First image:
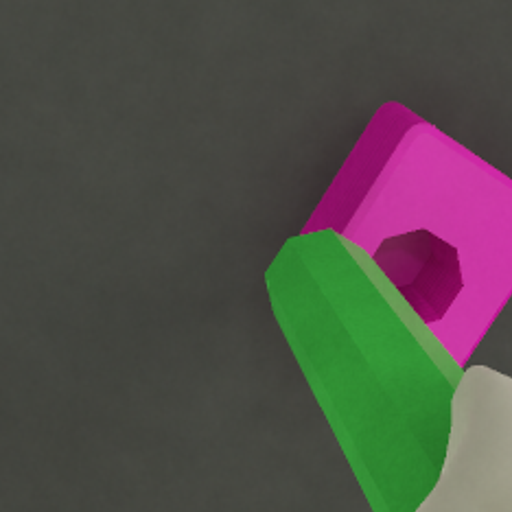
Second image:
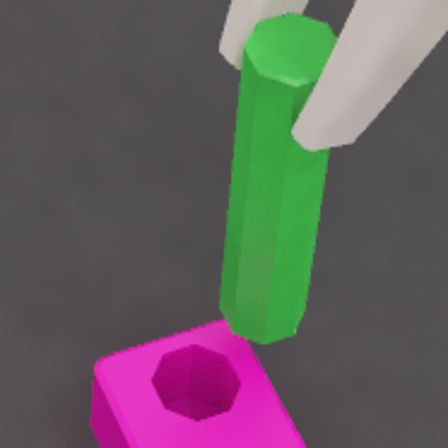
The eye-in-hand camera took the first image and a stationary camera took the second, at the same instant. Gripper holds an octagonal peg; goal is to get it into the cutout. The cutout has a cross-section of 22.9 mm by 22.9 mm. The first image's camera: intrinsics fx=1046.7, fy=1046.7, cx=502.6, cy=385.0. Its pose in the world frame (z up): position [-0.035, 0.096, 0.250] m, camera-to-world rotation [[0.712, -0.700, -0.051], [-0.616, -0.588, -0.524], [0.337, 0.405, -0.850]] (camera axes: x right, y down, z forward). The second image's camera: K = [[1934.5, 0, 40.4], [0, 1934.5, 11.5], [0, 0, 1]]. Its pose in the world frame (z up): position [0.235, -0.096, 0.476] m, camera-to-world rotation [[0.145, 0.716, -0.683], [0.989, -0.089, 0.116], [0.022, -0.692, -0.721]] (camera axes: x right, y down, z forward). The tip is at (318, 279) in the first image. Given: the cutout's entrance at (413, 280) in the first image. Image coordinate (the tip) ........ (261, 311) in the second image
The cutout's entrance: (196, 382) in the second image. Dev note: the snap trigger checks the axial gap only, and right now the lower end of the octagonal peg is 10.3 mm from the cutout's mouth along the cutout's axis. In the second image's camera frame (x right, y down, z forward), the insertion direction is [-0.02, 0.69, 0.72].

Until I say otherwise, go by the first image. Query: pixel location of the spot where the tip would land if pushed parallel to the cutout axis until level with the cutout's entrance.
(309, 264)

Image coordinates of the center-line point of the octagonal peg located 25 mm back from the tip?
(346, 323)

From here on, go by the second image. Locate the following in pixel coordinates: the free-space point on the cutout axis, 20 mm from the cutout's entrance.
(202, 340)

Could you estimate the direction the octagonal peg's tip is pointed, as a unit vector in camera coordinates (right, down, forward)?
[0.01, 0.68, 0.73]

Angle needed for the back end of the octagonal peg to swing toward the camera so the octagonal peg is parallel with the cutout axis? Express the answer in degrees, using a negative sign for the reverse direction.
-1

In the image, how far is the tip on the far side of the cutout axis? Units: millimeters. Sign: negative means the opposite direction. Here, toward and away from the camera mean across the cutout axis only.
19.6

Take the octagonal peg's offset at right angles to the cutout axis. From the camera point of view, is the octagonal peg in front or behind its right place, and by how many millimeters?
Behind, 19.6 mm

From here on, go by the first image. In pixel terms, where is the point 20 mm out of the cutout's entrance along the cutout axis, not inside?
(438, 309)

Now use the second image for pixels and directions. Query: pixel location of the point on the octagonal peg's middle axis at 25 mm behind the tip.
(268, 257)

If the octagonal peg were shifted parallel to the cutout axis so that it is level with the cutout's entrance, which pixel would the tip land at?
(257, 332)

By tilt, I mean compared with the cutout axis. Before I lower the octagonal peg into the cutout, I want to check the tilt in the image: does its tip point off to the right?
Yes

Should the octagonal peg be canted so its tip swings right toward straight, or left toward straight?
Left

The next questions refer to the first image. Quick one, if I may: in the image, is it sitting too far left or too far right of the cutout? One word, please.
left
